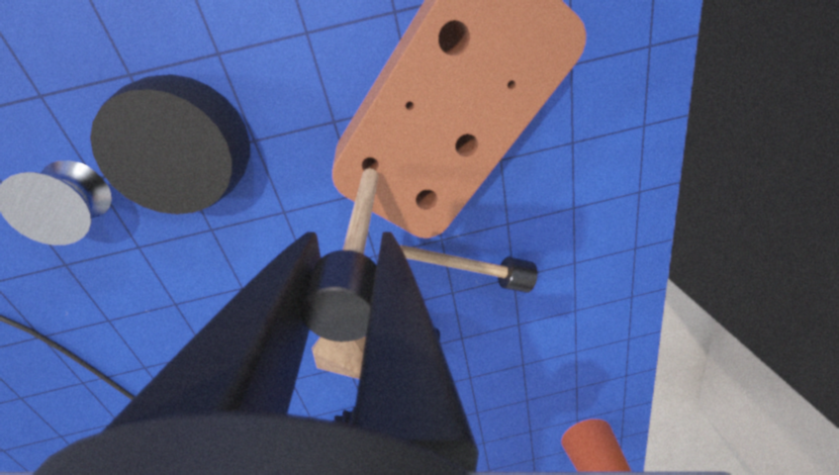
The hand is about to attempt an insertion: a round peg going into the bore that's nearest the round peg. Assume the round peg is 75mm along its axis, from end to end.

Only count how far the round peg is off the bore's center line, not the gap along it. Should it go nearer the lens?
Yes
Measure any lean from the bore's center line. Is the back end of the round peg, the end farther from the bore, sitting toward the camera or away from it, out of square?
Away from it
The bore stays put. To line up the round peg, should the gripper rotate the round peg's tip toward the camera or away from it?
Rotate the tip 5° away from the camera.
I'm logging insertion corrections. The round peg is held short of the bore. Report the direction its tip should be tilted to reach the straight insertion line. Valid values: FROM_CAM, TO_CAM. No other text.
FROM_CAM
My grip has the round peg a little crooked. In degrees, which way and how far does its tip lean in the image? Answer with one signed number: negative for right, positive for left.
-7°
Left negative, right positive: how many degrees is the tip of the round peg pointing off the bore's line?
7°
